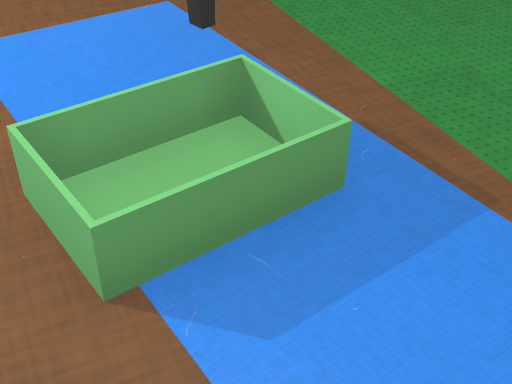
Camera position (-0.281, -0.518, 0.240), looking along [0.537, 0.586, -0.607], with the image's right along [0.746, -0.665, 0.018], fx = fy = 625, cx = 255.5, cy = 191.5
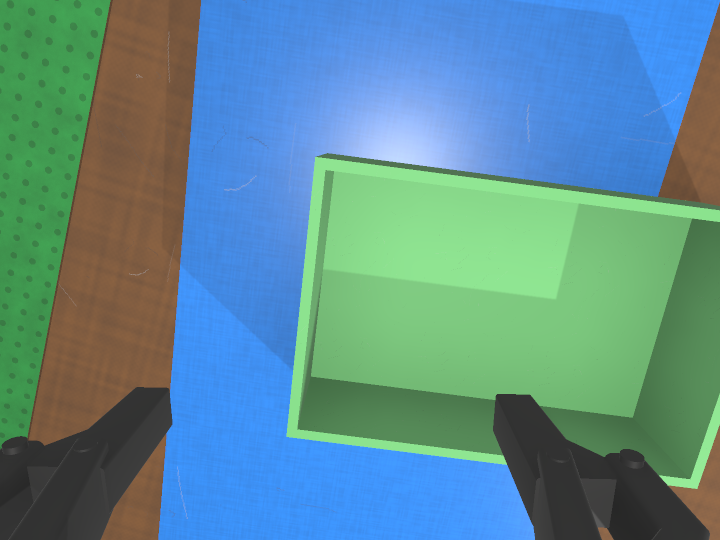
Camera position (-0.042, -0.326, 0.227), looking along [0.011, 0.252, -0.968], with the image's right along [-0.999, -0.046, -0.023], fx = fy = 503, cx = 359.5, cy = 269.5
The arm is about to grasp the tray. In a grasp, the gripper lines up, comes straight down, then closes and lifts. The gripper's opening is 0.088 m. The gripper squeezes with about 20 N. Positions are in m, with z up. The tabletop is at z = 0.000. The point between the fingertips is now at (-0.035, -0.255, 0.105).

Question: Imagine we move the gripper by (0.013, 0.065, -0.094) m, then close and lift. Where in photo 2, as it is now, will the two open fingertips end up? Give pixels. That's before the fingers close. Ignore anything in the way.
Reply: (224, 427) and (405, 431)

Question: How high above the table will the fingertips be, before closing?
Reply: 0.011 m

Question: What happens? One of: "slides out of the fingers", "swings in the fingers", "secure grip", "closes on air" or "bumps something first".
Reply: closes on air
